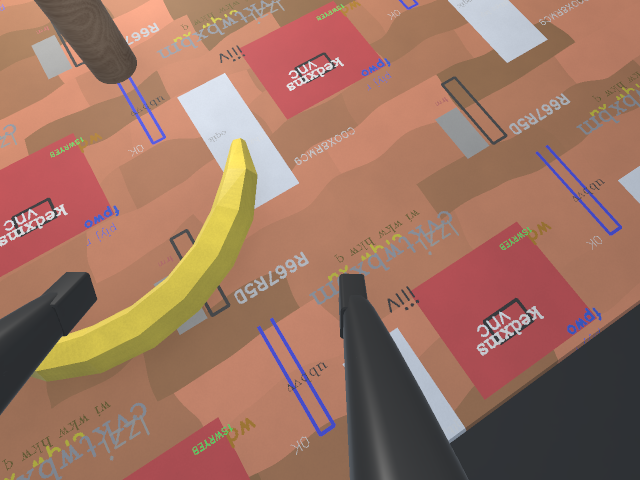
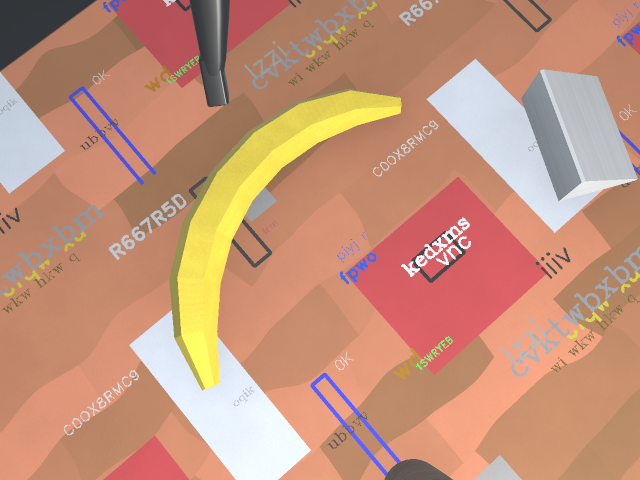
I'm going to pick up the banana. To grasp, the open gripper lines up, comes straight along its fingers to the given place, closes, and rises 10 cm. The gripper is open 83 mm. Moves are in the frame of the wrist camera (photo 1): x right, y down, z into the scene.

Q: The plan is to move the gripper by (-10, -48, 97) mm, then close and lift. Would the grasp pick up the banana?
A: Yes

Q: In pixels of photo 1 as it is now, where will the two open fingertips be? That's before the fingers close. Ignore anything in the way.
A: (170, 183) and (313, 184)

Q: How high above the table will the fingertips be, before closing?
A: 11 mm

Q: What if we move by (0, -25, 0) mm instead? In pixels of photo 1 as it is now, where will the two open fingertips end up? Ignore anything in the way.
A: (94, 211) and (338, 213)

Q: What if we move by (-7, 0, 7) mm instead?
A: (84, 283) and (316, 285)

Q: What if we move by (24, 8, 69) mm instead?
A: (217, 285) and (380, 287)

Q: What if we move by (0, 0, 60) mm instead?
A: (162, 272) and (333, 273)
